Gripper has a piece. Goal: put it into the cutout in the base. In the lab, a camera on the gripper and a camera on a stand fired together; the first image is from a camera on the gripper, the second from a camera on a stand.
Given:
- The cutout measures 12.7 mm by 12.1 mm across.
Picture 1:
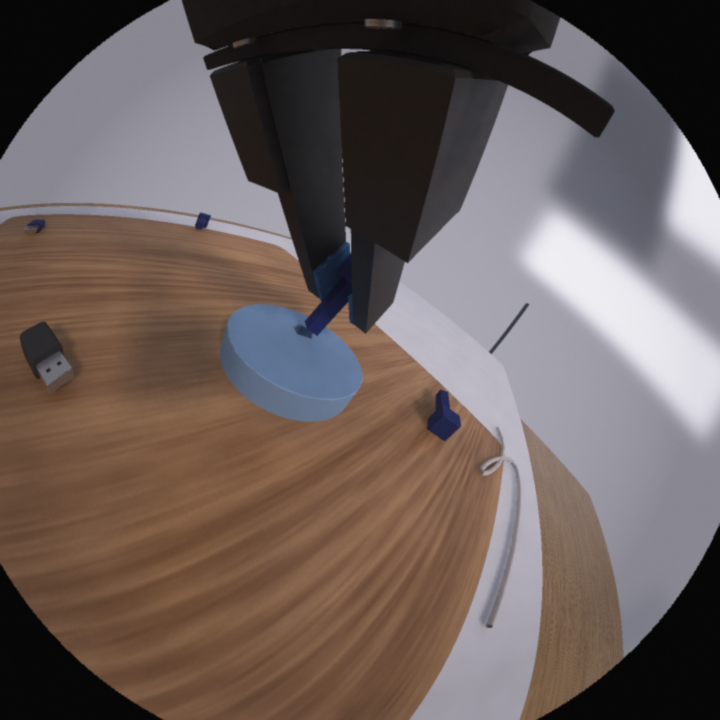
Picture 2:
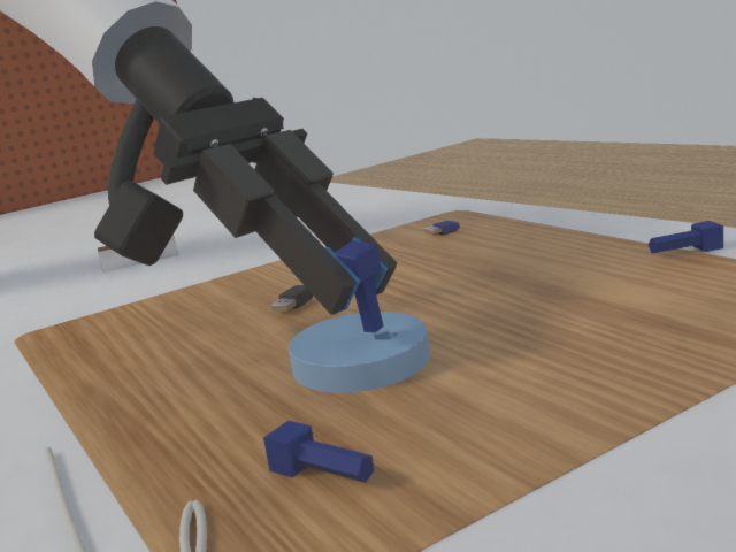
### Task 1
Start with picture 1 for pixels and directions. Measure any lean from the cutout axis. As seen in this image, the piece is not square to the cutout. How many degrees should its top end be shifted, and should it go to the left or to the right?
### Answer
11 degrees, to the left
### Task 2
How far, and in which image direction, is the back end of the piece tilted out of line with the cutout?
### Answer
11° to the right
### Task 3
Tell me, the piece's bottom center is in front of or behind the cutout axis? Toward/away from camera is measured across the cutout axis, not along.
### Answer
In front
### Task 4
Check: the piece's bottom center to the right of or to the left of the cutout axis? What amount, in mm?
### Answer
4 mm right
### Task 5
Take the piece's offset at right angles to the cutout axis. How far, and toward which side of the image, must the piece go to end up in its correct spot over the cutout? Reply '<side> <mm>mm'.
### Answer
left 4mm
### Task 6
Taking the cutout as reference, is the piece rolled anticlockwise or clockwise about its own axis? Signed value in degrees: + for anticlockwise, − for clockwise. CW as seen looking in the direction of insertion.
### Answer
-11
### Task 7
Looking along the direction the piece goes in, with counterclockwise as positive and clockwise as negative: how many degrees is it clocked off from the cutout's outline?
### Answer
-11°
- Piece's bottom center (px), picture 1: x=312, y=328
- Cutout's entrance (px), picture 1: x=303, y=330
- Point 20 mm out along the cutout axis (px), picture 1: x=319, y=300
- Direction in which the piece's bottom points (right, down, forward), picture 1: [-0.66, 0.63, 0.41]
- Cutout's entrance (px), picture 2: x=385, y=335
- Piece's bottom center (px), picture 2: x=373, y=327
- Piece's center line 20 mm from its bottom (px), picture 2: x=365, y=295
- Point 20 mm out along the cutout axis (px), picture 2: x=380, y=299
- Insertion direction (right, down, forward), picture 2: [0.13, 0.95, 0.29]
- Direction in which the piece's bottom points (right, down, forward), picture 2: [0.21, 0.87, 0.45]
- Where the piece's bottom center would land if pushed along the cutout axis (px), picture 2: x=374, y=338
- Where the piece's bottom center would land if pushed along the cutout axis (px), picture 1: x=307, y=337
